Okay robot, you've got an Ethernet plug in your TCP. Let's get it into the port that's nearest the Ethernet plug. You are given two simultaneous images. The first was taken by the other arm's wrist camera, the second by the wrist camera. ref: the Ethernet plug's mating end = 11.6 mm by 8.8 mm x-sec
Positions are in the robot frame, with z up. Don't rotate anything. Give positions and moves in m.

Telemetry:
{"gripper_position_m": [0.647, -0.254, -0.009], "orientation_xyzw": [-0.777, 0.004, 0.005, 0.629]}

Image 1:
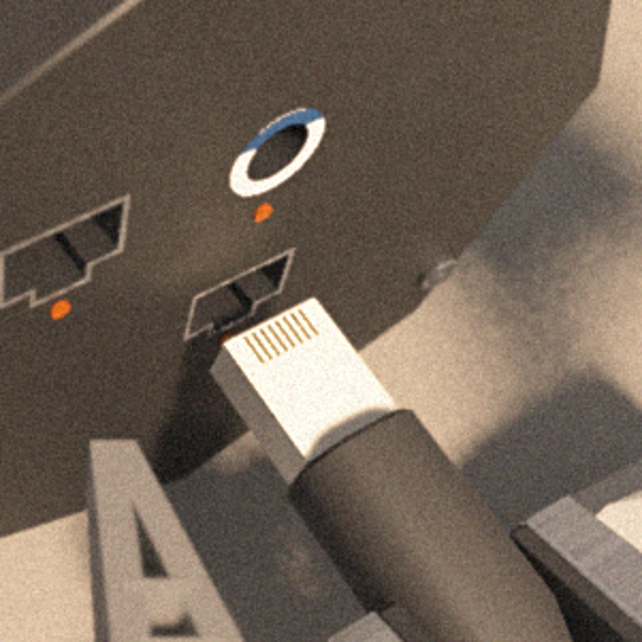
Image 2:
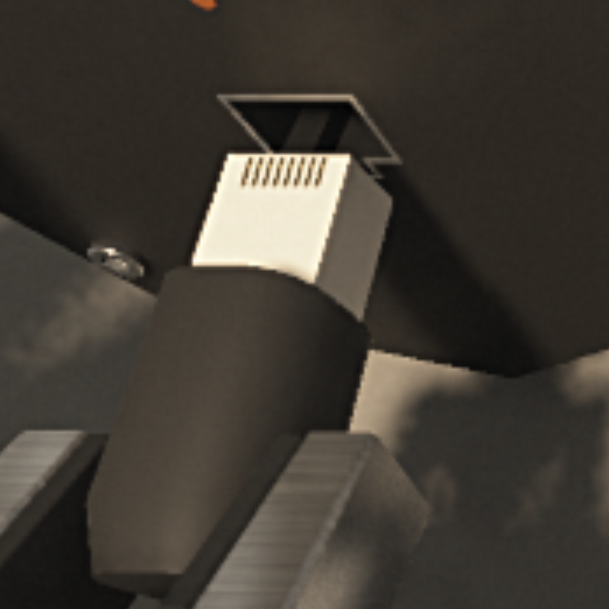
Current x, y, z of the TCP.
[0.647, -0.254, -0.009]
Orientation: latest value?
[-0.777, 0.004, 0.005, 0.629]
